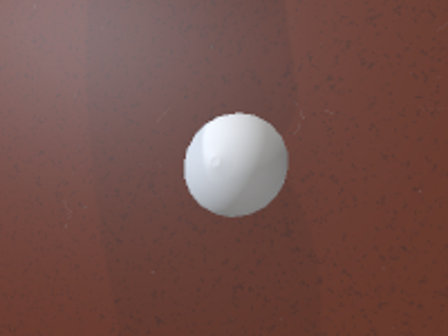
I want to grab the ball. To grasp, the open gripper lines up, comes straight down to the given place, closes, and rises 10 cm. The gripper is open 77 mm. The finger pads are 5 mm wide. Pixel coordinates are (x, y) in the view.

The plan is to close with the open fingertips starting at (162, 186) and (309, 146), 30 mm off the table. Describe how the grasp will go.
It's held firmly, and lifts cleanly.
